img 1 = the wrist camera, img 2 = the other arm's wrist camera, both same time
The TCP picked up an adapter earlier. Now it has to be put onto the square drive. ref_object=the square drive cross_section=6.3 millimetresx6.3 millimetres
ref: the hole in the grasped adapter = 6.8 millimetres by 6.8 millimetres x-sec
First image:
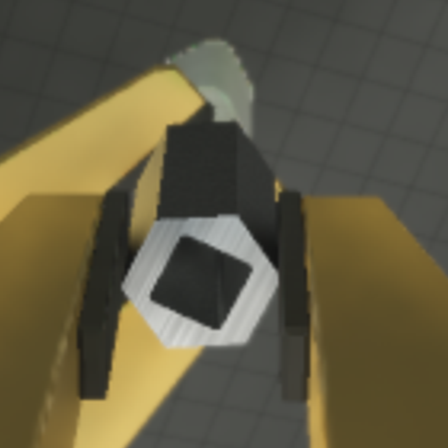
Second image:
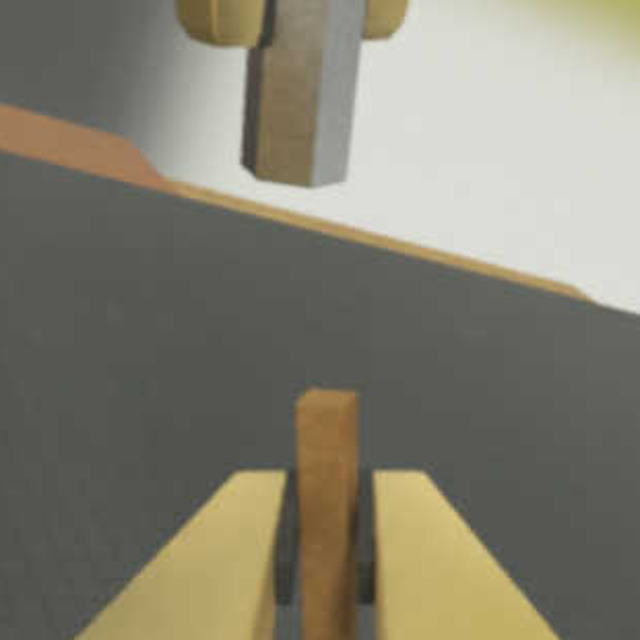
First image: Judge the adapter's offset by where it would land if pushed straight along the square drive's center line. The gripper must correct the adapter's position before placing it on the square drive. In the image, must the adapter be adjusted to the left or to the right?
To the left

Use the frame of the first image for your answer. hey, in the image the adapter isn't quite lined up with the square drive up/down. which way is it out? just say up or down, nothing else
up

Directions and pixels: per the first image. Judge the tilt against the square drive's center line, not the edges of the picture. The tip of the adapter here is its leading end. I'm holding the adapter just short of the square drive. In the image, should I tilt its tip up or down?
Down

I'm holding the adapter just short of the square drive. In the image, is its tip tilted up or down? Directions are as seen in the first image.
Up

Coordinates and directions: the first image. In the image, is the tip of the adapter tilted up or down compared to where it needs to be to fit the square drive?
up
